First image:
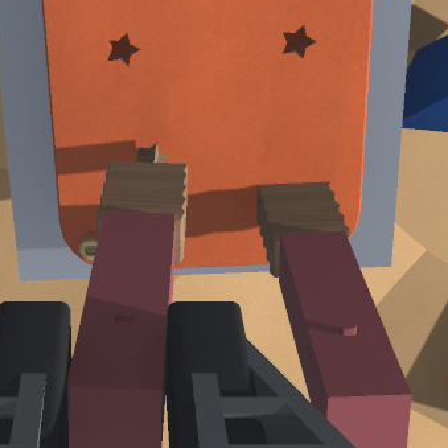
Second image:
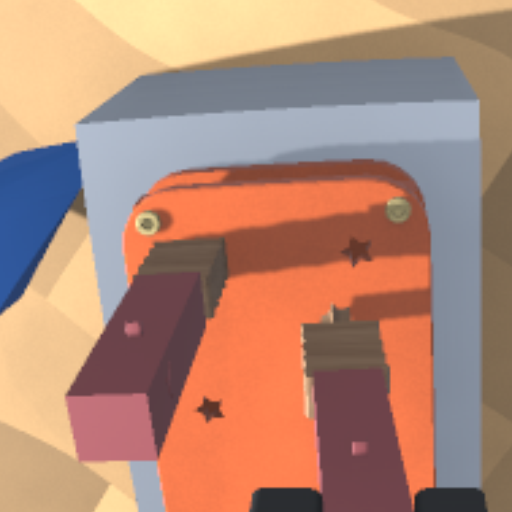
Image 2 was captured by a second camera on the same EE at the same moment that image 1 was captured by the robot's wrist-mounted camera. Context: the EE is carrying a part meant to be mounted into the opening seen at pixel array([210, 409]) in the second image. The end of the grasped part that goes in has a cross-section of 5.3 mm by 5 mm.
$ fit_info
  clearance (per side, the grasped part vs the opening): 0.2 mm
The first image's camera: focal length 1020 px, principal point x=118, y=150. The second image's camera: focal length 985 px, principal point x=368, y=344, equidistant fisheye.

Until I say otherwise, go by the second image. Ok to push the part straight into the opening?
No. Swing the part's back end 5.0° left, pivoting on its tip. Twist it 2.2° counterclockwise, as seen from its back end. Move the part 19.1 mm left and 24.9 mm away from the camera. Then push it straight in.
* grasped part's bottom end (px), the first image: x=151, y=155
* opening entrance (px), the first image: x=297, y=42
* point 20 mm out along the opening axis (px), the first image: x=319, y=85
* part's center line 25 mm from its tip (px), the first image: x=142, y=223
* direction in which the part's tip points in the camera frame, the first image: [0.09, -0.41, 0.91]
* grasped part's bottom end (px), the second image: x=336, y=316
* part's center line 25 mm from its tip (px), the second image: x=345, y=381
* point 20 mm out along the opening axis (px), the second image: x=194, y=465
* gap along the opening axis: 1.9 mm
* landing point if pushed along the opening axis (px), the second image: x=336, y=312
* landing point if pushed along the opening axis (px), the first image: x=151, y=151

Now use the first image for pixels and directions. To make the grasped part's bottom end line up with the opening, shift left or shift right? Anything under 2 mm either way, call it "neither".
right

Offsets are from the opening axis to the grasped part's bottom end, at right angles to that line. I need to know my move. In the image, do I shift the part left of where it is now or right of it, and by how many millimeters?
Right of it, 28.6 mm

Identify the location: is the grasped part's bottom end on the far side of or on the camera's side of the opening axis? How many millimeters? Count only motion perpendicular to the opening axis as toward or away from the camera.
13.0 mm to the far side
